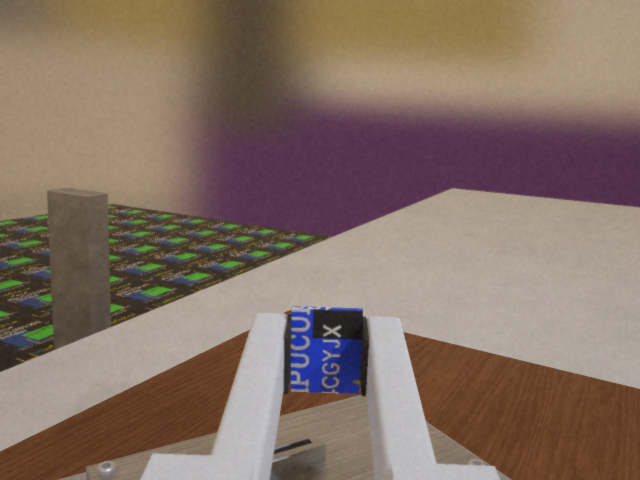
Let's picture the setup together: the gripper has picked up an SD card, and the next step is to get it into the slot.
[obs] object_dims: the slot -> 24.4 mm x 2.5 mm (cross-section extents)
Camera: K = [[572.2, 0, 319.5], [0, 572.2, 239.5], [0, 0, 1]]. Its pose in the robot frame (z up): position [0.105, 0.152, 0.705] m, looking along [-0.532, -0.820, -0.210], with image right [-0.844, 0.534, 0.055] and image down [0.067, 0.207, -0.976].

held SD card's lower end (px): [324, 391]
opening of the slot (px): [280, 449]
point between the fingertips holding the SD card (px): [326, 342]
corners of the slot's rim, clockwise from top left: [246, 457], [309, 438], [312, 442], [249, 461]
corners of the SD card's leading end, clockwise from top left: [291, 388], [358, 391], [359, 394], [290, 392]
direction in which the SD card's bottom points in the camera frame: [-0.02, 0.95, 0.30]
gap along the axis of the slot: 17.7 mm
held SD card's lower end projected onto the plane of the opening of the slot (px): [322, 436]
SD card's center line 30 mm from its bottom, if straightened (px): [329, 310]

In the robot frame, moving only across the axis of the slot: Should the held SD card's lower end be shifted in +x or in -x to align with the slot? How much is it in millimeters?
+x, 17.1 mm

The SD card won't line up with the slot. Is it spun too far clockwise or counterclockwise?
It's spun 34° too far clockwise.

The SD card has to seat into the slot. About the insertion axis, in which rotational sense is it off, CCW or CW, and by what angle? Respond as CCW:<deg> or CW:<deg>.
CW:34

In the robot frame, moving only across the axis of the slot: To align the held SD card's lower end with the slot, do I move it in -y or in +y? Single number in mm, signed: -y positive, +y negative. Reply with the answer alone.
-0.2

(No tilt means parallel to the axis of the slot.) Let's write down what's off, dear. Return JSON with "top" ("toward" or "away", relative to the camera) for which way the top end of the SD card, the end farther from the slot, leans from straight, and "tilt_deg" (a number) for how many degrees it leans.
{"top": "toward", "tilt_deg": 5}

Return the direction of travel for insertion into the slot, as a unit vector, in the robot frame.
[0.00, 0.00, -1.00]

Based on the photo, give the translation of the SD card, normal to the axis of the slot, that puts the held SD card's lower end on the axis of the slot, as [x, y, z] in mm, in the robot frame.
[17.1, 0.2, 0.0]

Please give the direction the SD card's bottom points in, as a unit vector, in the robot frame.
[-0.07, -0.06, -1.00]

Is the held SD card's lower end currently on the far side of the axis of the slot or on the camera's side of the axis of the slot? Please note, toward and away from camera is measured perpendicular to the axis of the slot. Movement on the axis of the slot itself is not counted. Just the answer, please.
far side

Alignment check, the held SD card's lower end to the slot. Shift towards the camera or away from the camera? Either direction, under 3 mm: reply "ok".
towards

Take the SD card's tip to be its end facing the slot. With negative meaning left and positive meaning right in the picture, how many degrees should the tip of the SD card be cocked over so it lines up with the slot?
-2°

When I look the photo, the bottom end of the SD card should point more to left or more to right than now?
left

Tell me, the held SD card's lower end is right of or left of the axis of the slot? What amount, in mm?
right, 14.3 mm

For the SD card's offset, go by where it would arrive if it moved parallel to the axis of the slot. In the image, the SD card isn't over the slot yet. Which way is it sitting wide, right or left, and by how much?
Right, 14.3 mm
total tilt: 6 degrees
